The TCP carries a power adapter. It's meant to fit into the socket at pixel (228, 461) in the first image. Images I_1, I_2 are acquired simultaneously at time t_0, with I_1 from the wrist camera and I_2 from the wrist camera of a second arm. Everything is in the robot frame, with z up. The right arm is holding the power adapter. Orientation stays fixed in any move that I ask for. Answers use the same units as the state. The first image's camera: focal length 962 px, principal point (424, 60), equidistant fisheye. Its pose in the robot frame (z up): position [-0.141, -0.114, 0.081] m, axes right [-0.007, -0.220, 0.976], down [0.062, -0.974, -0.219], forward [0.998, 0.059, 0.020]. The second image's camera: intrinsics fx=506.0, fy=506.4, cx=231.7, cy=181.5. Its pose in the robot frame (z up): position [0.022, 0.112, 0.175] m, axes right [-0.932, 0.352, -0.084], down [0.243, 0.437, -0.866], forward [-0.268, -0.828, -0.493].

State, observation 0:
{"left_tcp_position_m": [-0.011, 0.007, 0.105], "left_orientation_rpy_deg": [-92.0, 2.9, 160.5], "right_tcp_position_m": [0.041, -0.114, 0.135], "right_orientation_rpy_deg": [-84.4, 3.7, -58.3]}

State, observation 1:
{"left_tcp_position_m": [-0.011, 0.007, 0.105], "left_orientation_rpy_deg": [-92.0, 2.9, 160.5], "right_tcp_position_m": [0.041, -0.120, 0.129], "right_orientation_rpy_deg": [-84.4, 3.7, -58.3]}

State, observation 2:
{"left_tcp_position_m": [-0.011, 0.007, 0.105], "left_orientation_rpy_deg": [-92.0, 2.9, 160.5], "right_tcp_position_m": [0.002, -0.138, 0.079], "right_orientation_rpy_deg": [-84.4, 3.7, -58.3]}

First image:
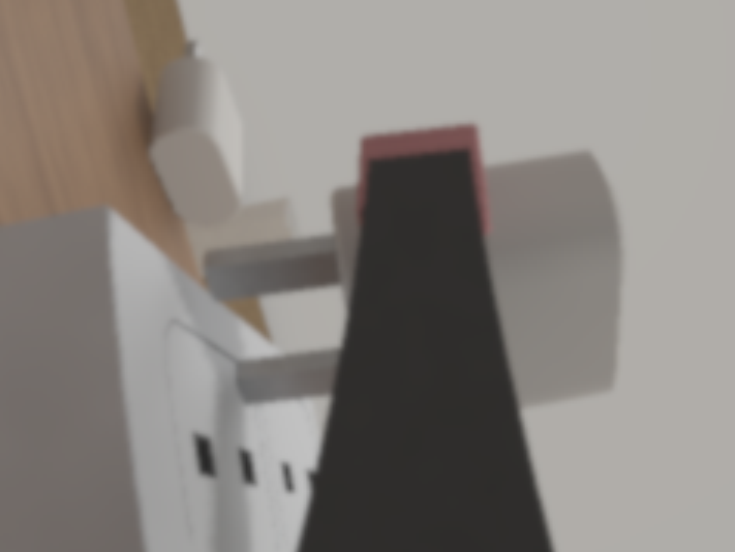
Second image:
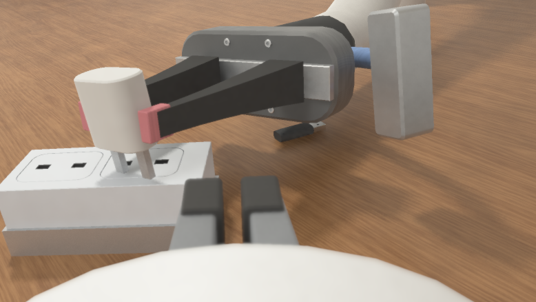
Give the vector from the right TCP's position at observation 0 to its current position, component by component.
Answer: [-0.039, -0.024, -0.056]
